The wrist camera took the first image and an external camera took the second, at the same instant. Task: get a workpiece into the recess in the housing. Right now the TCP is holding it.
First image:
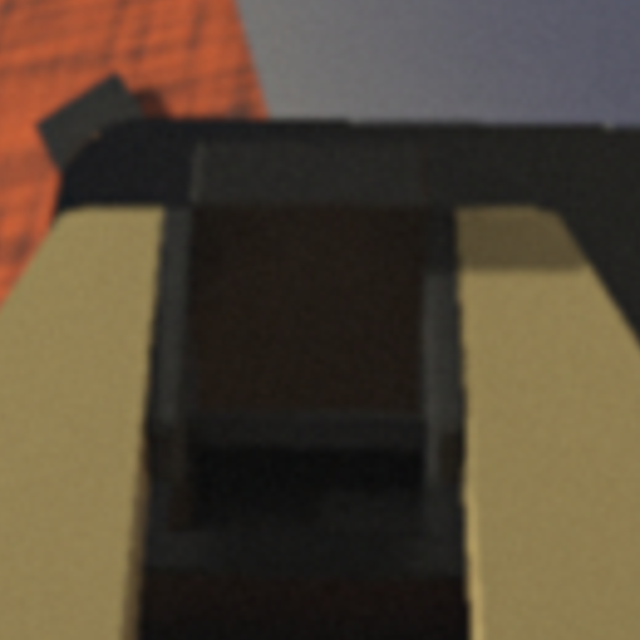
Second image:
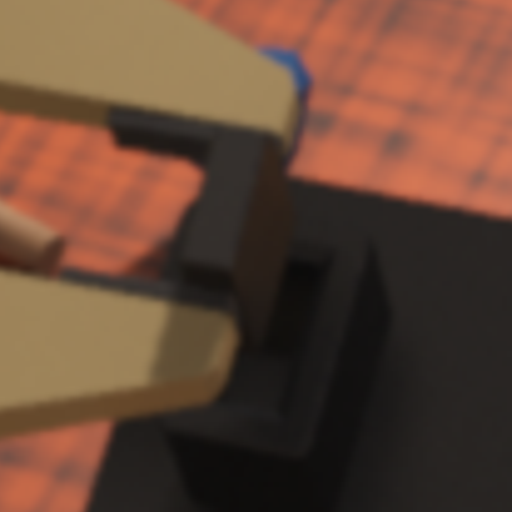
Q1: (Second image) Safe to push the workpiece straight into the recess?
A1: Yes. It's lined up and straight, so guide it straight in.
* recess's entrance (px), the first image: (309, 474)
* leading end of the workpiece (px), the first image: (307, 382)
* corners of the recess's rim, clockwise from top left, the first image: (197, 431), (424, 437), (425, 519), (189, 514)
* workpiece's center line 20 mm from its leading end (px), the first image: (310, 171)
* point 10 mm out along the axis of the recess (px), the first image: (308, 380)
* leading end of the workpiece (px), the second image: (253, 282)
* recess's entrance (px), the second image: (265, 325)
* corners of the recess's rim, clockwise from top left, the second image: (256, 245), (320, 257), (274, 406), (210, 393)
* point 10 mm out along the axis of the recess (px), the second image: (251, 281)
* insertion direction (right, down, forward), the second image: [0.07, 0.56, 0.83]
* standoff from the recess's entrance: 9.6 mm
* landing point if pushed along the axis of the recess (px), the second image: (267, 324)
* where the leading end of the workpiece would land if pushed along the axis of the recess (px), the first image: (308, 473)
